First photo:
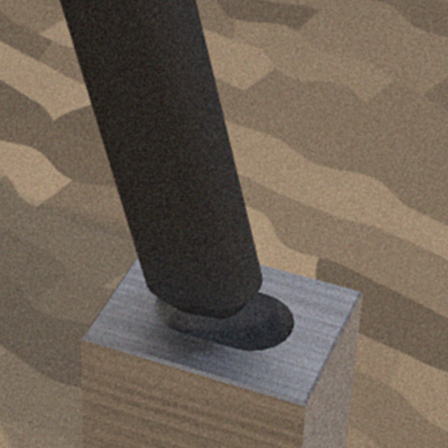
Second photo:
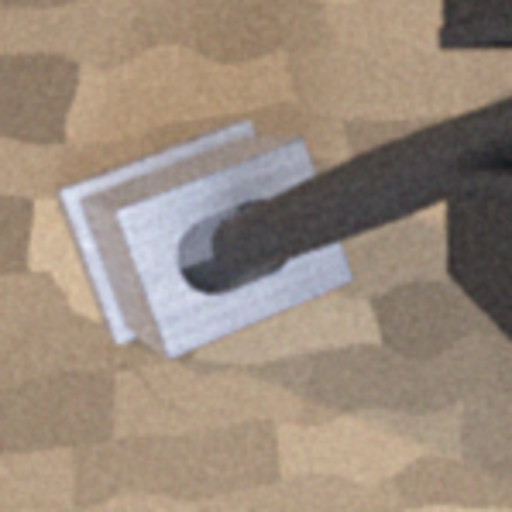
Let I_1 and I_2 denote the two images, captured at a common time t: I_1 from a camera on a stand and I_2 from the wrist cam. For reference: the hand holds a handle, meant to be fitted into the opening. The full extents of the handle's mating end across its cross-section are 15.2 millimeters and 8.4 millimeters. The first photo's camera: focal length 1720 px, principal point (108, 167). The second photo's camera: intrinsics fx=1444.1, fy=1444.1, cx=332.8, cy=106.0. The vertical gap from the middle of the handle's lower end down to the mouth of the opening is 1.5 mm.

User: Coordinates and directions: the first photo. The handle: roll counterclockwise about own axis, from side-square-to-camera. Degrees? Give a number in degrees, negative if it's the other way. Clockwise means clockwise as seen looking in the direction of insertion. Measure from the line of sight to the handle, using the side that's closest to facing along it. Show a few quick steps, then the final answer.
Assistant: Across its leading end, its midline runs from (177, 296) to (242, 306)
Square to the camera, that would run from (175, 310) to (244, 292)
So it's rolled about 33° clockwise
Answer: -33

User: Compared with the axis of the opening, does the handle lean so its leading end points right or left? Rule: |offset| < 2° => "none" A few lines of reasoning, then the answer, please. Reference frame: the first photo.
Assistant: Leading end at (209, 301)
30 mm back along its center line: (160, 122)
If it were straight, that would be at (217, 104)
The difference has a component of 55.7 px left
At about 8.71 px/mm, that's 55.7 / 8.71 = 6.4 mm
Its tail end leans asin(6.4 / 30) = 12° that way, so its leading end points right
Answer: right

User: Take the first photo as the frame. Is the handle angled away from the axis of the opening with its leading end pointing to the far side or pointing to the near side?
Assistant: far side
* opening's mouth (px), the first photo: (224, 313)
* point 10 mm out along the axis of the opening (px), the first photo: (227, 251)
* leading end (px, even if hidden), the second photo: (251, 240)
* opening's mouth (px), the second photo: (237, 246)
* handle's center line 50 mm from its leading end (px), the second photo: (407, 175)
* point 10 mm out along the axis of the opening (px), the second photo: (255, 252)
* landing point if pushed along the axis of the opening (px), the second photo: (249, 240)
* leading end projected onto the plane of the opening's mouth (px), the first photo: (209, 310)
